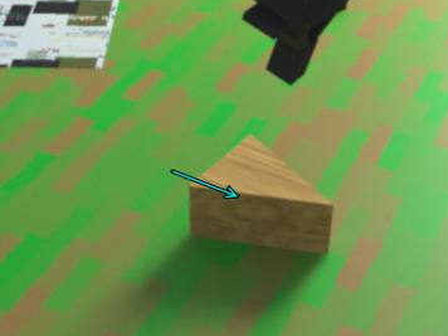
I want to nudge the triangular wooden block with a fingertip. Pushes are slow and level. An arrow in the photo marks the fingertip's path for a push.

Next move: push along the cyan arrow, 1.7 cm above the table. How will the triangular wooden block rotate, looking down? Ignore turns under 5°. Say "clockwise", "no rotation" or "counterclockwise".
no rotation
